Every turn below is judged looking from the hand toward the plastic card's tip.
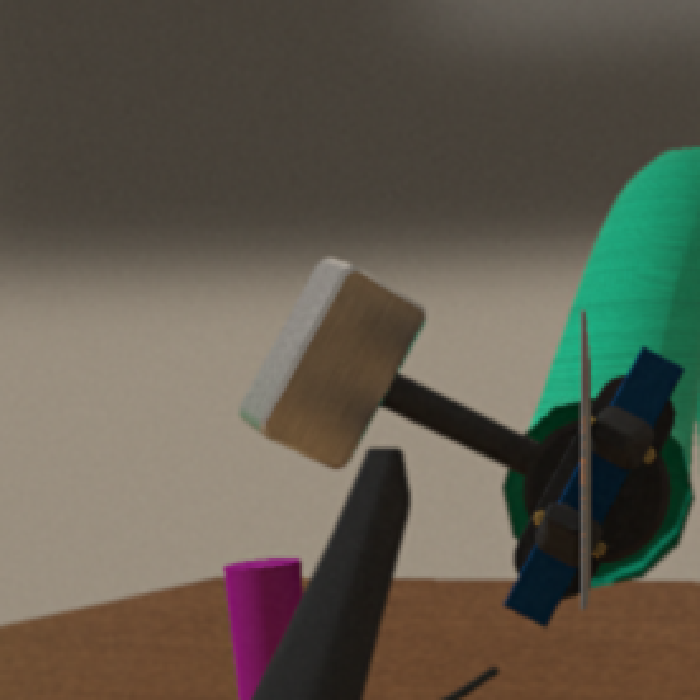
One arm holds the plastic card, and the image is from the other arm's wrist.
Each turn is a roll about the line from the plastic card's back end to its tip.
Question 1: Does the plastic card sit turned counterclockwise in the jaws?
no
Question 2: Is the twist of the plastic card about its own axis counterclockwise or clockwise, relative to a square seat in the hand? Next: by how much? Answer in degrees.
28.3 degrees clockwise
